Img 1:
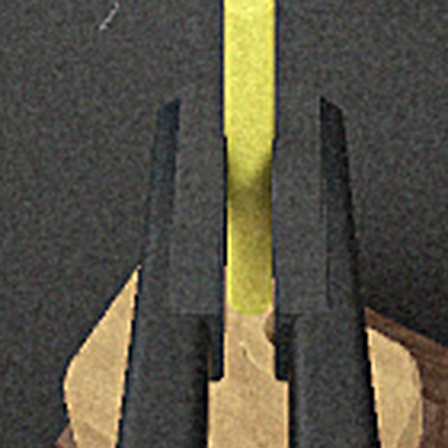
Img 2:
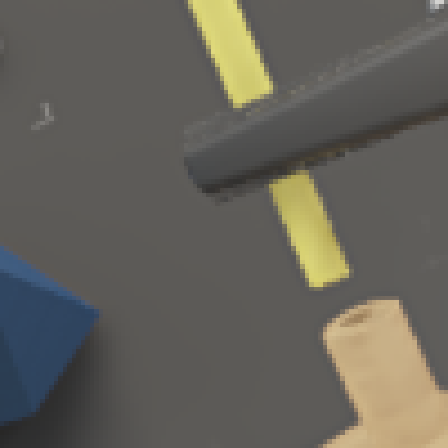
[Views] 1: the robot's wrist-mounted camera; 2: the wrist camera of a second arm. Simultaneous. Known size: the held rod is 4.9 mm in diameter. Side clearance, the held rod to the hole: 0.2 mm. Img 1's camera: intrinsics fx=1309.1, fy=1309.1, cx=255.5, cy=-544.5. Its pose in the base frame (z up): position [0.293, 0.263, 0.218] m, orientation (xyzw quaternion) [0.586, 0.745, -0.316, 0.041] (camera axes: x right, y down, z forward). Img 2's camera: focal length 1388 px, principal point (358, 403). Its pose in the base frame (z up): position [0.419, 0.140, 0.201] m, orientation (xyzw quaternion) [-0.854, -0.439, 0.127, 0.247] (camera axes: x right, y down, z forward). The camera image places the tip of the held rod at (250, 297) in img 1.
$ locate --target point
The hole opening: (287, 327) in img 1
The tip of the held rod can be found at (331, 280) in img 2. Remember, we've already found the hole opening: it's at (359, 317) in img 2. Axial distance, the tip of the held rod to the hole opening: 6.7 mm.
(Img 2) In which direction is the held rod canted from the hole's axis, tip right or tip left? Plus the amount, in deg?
left, 2°
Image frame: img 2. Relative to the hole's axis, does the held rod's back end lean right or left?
right
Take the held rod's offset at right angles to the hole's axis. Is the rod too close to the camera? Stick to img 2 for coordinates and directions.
Yes.
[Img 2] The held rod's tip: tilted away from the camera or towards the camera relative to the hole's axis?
towards
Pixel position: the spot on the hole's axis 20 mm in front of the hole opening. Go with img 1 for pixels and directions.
(271, 198)
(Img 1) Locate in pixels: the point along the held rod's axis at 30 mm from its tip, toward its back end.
(249, 82)
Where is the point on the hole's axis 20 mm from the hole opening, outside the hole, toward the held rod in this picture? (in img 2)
(294, 174)
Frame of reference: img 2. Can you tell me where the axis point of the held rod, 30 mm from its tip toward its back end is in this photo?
(232, 49)
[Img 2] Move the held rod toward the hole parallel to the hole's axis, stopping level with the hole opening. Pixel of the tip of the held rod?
(353, 328)
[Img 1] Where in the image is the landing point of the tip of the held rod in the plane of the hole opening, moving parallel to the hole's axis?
(256, 339)
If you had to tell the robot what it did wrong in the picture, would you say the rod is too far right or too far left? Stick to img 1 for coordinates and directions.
I'd say it's too far left.
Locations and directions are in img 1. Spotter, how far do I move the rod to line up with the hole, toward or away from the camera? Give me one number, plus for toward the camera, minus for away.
-0.7 mm
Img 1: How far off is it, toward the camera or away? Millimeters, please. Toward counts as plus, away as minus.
+0.7 mm
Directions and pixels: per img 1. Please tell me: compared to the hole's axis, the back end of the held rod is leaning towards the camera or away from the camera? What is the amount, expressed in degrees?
away, 2°
